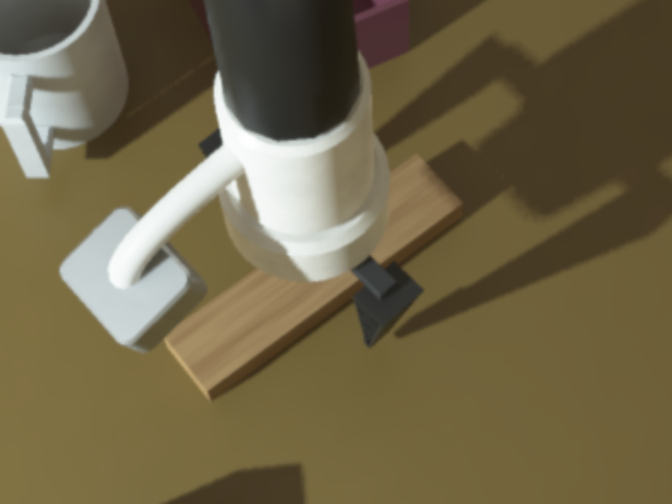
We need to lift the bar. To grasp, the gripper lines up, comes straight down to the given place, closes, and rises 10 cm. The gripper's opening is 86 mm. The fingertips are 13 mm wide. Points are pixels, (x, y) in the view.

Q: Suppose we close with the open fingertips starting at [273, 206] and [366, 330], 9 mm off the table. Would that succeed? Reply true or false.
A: true
